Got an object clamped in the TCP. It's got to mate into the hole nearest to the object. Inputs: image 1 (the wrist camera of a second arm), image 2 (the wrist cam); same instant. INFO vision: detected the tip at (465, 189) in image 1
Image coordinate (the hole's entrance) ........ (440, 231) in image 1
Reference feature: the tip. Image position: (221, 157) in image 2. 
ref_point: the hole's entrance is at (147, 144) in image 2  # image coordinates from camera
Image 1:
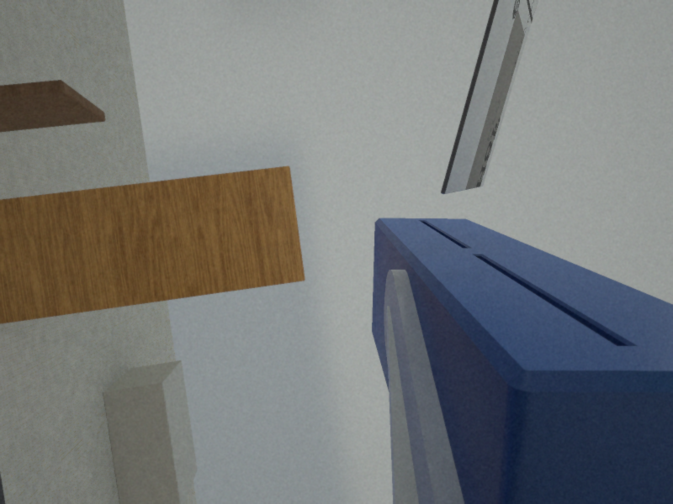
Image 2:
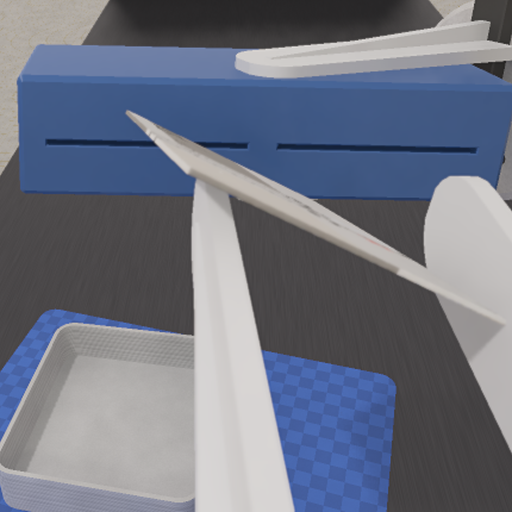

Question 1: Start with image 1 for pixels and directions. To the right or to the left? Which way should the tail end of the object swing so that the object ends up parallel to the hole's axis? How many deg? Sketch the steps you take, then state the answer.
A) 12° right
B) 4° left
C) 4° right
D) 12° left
Tip at (465, 189)
30 mm back along its center line: (501, 64)
If it were straight, that would be at (473, 62)
The difference has a component of 28.4 px to the right
At about 4.41 px/mm, that's 28.4 / 4.41 = 6.4 mm
Its tail end leans asin(6.4 / 30) = 12° that way, so its tip points to the left
So: D
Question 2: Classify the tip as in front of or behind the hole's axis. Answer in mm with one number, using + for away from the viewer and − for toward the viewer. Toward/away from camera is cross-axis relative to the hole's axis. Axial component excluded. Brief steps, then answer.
Image 1: tip at (465, 189), hole at (440, 231)
Image 2: tip at (221, 157), hole at (147, 144)
Let g be the gap along the axis, d the offset away from image 1's camera, and s the offset to the right in image 1
s ≈ 6.0 mm
In image 1 it looks 10.8 mm out along the axis: 0.99 g + 0.14 d = 10.8
In image 2 it looks 18.3 mm across the axis (right is positive): -0.93 d + 0.38 s = 18.3
Solving: g = 13.3 mm, d = -17.2 mm
So: -17.2
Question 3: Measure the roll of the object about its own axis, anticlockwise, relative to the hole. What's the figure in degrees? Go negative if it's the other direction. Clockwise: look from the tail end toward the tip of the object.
-26
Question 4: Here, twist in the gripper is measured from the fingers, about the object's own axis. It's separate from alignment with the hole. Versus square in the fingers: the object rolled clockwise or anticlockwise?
Clockwise
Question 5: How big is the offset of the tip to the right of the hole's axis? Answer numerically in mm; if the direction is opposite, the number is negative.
6.0
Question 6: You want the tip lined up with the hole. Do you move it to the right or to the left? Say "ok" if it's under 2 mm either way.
Left
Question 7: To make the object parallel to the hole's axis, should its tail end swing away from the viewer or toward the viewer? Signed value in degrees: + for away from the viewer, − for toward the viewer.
2
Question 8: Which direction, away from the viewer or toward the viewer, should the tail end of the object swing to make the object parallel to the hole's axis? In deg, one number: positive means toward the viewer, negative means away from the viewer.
-2
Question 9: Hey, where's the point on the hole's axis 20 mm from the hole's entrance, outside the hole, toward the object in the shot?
(444, 161)
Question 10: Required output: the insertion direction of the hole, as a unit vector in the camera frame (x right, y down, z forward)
[-0.01, 0.98, 0.18]
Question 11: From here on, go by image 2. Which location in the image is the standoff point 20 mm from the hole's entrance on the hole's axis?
(150, 171)
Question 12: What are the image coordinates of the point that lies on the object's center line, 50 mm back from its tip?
(283, 199)
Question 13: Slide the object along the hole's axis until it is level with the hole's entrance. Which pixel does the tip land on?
(215, 140)
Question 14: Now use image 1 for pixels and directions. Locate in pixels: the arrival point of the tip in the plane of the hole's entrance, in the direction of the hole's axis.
(462, 241)
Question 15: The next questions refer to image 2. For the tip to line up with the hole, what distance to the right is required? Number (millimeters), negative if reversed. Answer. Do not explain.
-18.0
